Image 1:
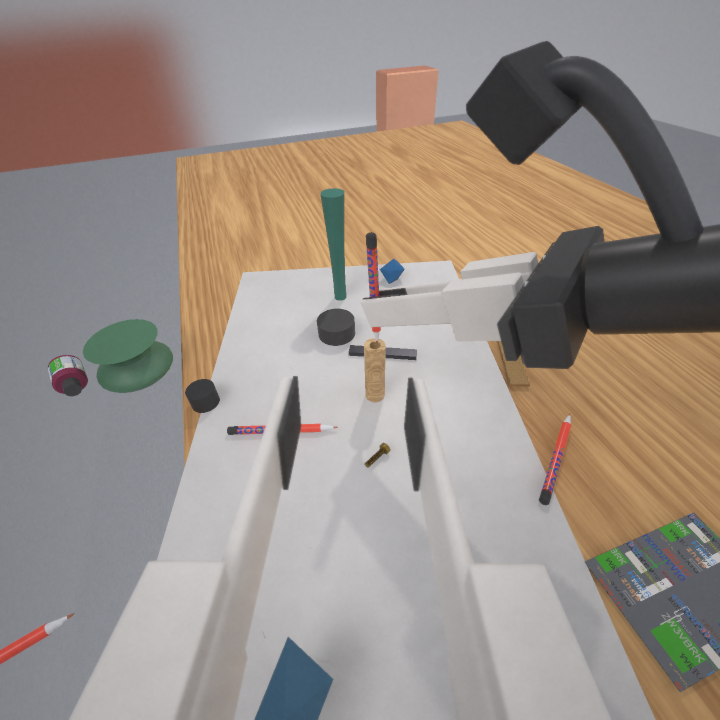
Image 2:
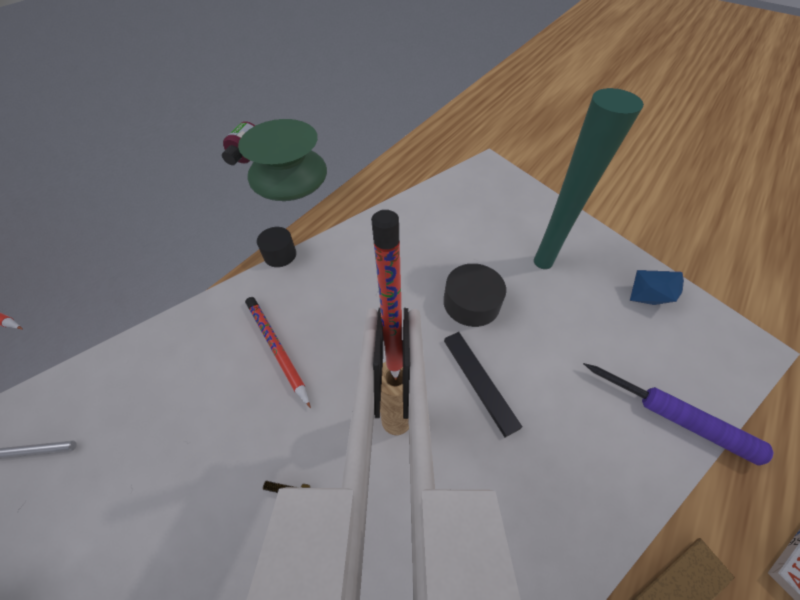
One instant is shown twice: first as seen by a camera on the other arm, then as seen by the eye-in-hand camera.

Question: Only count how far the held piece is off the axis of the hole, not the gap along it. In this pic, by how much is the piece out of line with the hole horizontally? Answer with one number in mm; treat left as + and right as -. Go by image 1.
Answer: -2.1 mm

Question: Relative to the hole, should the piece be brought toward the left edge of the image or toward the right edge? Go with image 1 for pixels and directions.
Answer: It should be brought toward the left edge.

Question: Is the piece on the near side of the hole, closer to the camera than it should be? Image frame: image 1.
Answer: Yes

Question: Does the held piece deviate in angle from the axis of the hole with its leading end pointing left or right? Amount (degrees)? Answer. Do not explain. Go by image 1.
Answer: right, 2.4°

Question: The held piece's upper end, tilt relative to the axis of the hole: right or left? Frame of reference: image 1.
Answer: left
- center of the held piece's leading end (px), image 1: (377, 343)
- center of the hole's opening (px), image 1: (374, 344)
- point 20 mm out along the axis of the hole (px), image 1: (374, 326)
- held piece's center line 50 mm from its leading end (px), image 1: (374, 293)
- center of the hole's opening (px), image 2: (395, 376)
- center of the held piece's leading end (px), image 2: (395, 378)
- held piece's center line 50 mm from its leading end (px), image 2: (391, 318)
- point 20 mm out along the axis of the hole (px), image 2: (394, 357)
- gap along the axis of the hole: 2.8 mm
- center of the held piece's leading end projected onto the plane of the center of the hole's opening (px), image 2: (395, 381)
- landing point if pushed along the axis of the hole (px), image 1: (377, 345)

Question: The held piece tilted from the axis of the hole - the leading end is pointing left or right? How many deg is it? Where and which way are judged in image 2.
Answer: right, 1.0°
